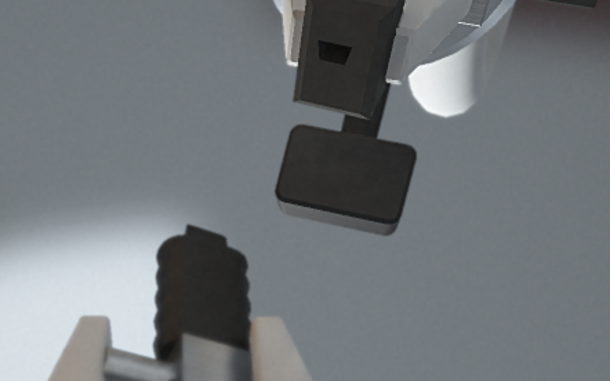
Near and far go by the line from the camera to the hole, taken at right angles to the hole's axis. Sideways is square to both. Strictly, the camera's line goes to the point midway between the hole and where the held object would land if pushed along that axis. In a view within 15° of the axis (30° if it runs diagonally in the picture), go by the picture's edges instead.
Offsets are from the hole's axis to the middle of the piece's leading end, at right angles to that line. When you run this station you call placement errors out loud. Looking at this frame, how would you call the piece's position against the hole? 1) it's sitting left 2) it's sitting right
1
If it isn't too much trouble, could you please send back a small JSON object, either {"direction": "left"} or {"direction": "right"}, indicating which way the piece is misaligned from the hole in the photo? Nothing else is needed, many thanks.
{"direction": "left"}
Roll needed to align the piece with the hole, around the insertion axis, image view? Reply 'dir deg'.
ccw 22
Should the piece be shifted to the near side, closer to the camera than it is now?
No
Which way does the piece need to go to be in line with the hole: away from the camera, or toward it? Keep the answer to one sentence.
It needs to go away from the camera.
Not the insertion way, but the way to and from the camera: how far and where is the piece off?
0.7 mm too close to the camera
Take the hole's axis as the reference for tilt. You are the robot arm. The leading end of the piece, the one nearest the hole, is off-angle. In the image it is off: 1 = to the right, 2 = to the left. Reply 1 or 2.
2
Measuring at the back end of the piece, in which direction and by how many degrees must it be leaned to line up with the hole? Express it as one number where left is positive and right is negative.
+21°
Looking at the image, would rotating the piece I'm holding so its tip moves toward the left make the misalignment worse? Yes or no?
Yes
